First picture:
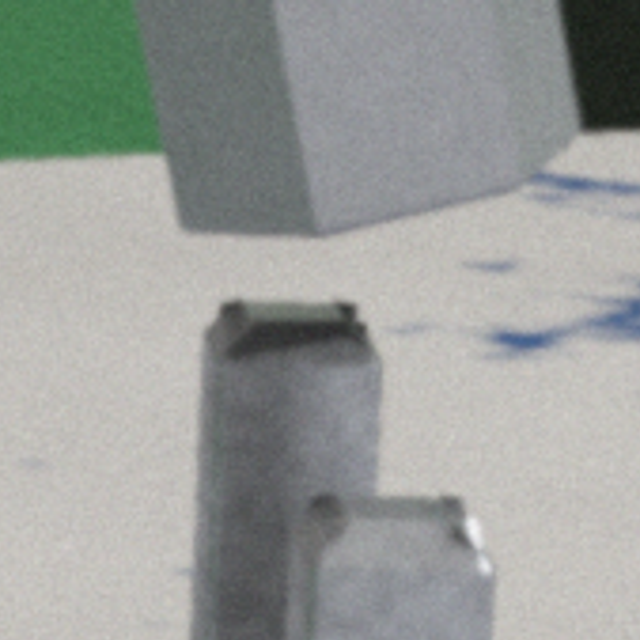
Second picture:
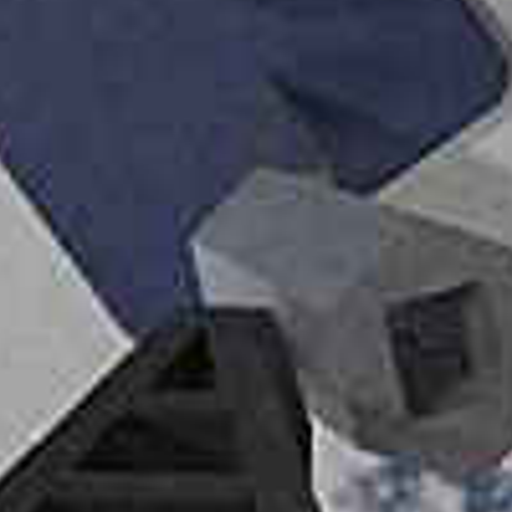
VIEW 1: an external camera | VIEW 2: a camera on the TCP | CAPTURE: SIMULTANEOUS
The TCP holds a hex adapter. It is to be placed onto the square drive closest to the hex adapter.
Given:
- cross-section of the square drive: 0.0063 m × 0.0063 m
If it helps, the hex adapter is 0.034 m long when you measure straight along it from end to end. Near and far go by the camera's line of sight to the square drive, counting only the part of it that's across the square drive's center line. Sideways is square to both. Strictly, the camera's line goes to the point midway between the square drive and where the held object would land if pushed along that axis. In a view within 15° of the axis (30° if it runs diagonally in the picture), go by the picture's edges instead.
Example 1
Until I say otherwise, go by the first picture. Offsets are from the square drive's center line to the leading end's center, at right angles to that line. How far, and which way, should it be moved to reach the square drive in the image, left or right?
3 mm left

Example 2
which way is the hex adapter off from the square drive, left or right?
right

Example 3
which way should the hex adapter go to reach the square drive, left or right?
left

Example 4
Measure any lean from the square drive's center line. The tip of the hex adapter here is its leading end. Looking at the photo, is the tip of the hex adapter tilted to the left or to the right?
To the right.
